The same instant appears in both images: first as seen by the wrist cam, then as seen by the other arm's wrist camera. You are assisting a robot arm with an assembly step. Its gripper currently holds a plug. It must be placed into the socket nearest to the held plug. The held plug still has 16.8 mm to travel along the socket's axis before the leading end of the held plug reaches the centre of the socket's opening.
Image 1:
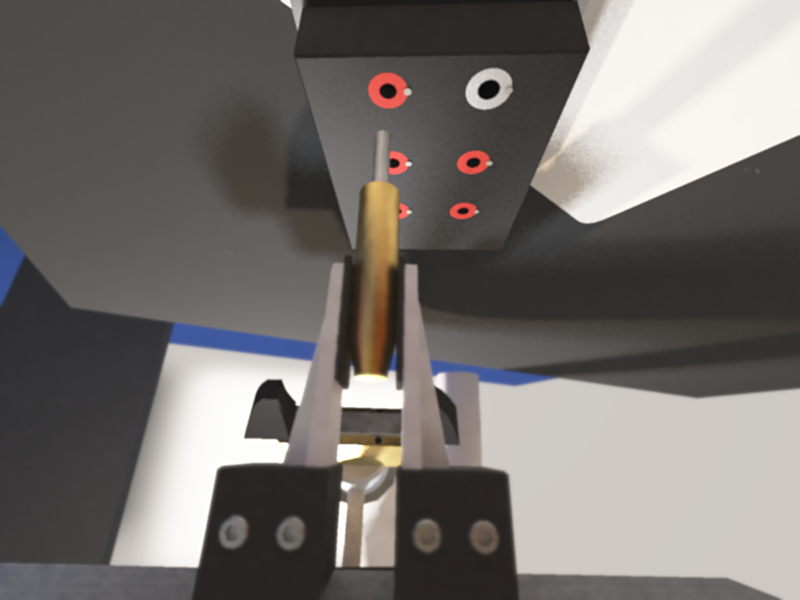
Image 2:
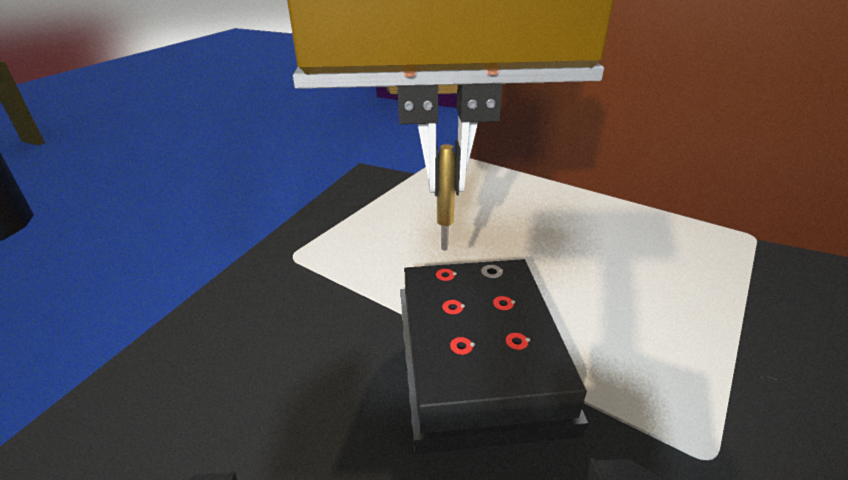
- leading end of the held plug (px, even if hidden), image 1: (382, 135)
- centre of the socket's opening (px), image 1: (388, 91)
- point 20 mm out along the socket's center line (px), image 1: (385, 149)
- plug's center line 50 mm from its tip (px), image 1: (373, 329)
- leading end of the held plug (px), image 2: (444, 249)
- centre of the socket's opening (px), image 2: (445, 274)
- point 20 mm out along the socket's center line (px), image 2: (446, 245)
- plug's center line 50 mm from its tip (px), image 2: (446, 165)
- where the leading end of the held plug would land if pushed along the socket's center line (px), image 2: (443, 273)
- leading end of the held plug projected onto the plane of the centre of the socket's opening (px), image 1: (385, 87)
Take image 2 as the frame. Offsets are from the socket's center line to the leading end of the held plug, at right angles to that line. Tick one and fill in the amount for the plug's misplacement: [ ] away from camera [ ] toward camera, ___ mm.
Away from camera, 1 mm
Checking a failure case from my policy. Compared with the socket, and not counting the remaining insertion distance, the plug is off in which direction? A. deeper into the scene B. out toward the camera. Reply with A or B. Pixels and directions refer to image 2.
A
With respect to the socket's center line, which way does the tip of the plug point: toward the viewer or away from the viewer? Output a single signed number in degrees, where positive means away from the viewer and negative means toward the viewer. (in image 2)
0
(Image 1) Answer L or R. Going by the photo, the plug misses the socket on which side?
L
